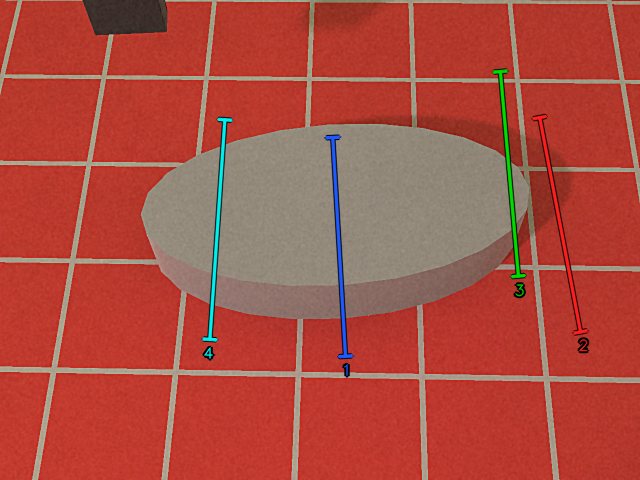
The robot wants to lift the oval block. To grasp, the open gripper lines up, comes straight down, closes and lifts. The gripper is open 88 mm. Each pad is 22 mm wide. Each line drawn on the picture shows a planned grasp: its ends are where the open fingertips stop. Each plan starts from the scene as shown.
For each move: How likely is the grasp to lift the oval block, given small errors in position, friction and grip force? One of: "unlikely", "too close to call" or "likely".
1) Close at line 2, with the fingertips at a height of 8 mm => unlikely
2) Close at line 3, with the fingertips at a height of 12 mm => unlikely
